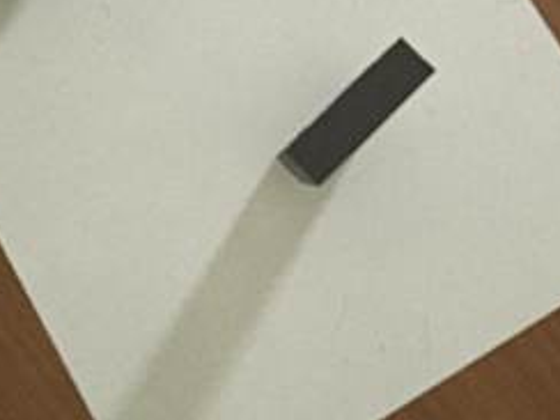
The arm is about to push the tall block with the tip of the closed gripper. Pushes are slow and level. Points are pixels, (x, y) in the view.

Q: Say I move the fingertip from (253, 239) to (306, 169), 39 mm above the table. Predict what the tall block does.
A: It slides along with almost no turn.
